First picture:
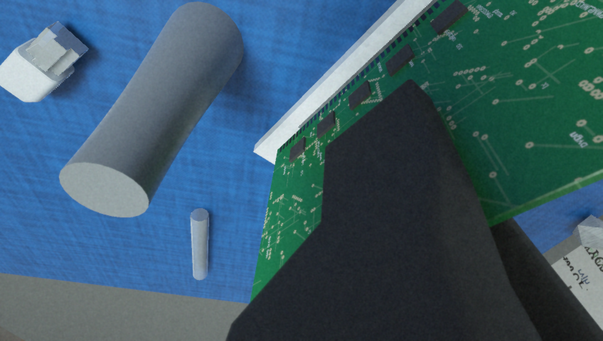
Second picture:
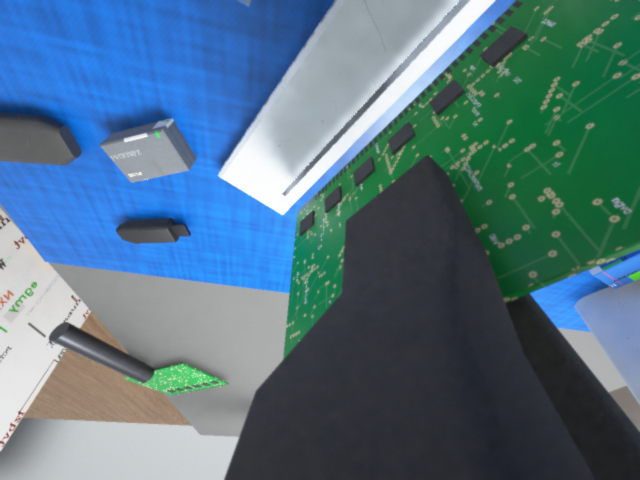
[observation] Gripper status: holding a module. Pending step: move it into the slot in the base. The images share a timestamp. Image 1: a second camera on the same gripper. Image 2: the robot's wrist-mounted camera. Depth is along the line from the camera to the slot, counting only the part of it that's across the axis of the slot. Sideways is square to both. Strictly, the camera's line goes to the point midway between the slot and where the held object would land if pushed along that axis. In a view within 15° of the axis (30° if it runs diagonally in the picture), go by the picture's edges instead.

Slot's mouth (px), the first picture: (386, 47)
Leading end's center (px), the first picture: (367, 68)
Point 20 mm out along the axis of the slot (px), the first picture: (397, 75)
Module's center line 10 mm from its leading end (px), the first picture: (371, 83)
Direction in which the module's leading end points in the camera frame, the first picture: [0.06, -0.69, 0.72]
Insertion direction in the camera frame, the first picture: [0.04, -0.70, 0.71]
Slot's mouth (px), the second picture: (358, 114)
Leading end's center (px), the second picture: (386, 128)
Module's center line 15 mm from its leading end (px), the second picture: (394, 153)
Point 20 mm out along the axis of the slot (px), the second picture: (363, 142)
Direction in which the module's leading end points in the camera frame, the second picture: [0.00, -0.74, 0.68]
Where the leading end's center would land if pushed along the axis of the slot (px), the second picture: (381, 111)
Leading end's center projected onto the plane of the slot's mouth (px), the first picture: (363, 51)
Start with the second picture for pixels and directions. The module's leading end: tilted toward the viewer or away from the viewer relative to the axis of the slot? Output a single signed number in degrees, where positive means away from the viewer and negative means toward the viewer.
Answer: -1
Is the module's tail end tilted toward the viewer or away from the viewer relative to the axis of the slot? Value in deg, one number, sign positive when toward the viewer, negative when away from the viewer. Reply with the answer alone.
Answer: -1
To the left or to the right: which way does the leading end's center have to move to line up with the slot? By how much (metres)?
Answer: 0.0078 m left
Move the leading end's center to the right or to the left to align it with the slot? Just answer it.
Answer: Left
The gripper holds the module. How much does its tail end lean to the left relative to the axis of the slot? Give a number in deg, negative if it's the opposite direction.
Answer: 0
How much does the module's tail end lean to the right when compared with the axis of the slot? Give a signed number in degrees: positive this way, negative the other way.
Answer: 0
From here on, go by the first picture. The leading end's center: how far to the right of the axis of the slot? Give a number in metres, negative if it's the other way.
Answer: -0.0075
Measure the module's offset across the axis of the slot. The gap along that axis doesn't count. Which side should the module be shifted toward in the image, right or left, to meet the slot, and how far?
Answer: Right, 7.5 mm
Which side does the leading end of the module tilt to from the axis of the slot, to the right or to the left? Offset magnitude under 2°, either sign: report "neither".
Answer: neither
